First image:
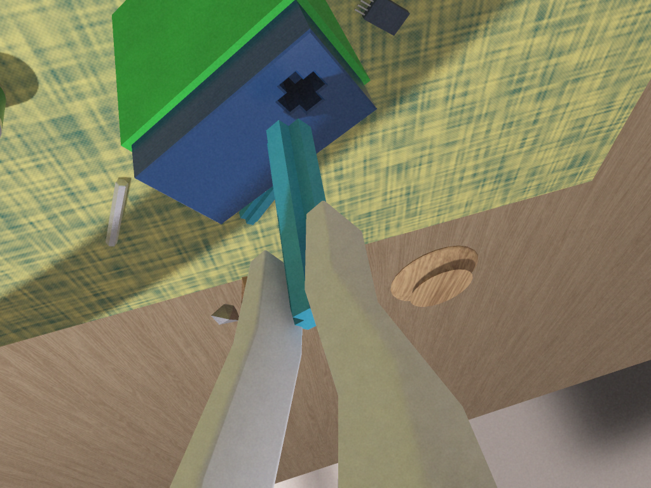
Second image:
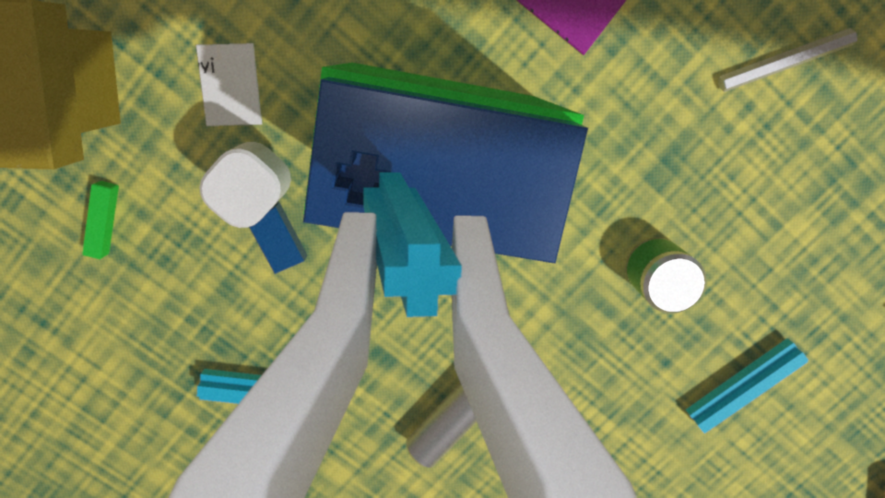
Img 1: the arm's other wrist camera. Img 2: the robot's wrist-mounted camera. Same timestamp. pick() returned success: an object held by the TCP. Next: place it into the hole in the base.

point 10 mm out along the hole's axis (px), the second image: x=357, y=187
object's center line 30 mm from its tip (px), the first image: x=302, y=215
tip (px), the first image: x=288, y=135
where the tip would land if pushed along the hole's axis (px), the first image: x=279, y=109
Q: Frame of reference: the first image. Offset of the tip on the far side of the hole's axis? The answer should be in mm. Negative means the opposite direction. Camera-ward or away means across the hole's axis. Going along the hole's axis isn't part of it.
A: 2.4
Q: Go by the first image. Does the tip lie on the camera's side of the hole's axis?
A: no
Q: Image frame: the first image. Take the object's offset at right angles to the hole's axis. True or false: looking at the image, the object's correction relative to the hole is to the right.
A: True
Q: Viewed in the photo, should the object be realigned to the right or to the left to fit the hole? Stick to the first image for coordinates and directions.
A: Right
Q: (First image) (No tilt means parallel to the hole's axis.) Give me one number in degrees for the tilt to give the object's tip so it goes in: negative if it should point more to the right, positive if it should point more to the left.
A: +8°
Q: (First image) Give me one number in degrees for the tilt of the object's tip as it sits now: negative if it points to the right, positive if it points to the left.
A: -8°
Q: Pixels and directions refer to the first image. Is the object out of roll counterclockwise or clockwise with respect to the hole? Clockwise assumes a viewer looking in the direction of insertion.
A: counterclockwise
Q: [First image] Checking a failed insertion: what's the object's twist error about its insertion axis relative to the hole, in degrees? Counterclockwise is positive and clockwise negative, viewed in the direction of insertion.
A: 8°
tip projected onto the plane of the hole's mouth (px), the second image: x=391, y=187
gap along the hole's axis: 12.7 mm
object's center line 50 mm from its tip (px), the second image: x=415, y=261
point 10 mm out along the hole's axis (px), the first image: x=310, y=113
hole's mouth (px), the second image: x=361, y=180
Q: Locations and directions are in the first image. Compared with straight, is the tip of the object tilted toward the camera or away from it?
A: The tip is tilted 3° toward the camera.
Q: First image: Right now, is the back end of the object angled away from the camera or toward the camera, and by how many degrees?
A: Away from the camera, 3 degrees
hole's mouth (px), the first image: x=301, y=93
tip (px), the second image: x=389, y=197
